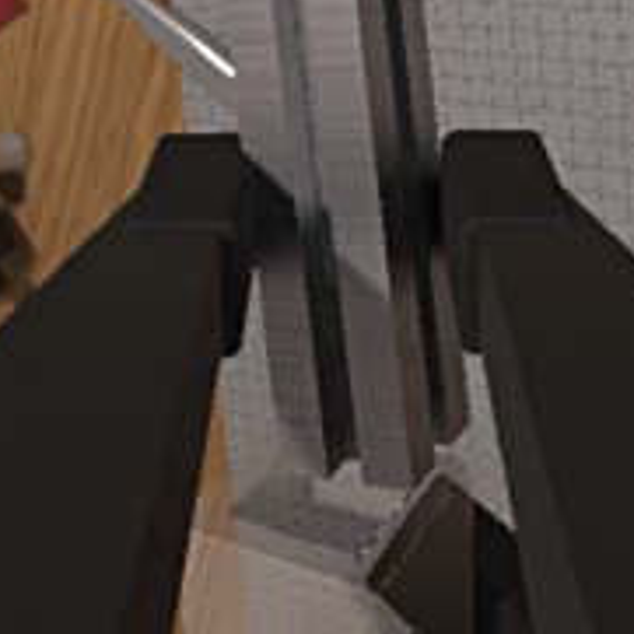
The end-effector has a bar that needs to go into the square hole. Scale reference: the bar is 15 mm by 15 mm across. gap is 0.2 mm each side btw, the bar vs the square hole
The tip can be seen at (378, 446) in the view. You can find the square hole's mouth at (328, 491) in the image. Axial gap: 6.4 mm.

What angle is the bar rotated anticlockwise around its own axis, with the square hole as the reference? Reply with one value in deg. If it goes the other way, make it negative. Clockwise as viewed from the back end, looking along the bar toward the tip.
1

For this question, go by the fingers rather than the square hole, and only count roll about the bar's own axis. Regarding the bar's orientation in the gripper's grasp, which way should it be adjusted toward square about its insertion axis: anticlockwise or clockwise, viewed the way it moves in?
Anticlockwise

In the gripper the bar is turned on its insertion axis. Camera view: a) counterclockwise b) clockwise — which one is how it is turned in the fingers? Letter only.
b

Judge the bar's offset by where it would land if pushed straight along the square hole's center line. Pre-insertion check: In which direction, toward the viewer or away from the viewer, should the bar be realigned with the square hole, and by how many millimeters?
Away from the viewer, 2 mm

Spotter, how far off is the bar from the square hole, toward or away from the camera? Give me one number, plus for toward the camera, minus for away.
+2 mm

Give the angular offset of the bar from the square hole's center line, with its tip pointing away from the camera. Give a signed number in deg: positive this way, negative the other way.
-6

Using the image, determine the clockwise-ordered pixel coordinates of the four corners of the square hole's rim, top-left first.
(302, 437), (422, 470), (358, 553), (229, 512)

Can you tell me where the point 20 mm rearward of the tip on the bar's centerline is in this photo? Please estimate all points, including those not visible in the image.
(356, 260)

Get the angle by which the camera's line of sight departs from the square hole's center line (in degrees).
57°

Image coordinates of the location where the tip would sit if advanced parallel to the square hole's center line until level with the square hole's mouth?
(379, 502)
